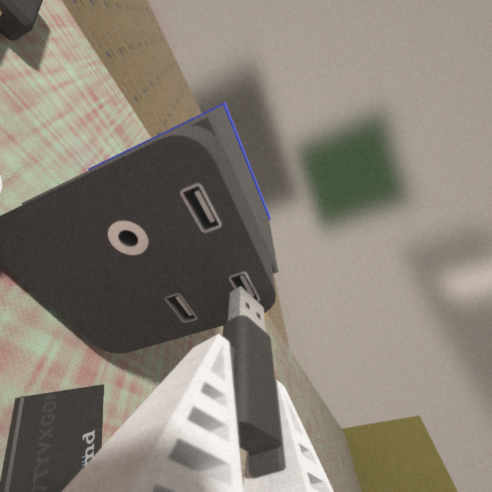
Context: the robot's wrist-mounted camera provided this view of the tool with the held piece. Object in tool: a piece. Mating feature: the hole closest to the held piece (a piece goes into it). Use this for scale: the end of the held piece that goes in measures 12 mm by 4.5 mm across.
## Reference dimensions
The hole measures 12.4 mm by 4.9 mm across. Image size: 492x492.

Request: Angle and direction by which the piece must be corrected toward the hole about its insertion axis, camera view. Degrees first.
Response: 16° clockwise
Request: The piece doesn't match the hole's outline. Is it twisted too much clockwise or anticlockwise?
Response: anticlockwise
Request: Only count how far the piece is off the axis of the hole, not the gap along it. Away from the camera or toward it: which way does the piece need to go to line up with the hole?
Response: toward
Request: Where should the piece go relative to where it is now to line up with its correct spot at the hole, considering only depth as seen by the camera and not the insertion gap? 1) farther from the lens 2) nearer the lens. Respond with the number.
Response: 2
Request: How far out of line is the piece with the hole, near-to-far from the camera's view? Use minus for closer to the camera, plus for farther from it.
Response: +0.7 mm
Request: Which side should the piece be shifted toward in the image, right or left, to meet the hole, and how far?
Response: Left, 0.7 mm
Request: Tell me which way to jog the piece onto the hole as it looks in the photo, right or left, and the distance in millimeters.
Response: Left, 0.7 millimeters
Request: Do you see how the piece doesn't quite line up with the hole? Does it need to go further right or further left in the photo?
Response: It needs to go further left.
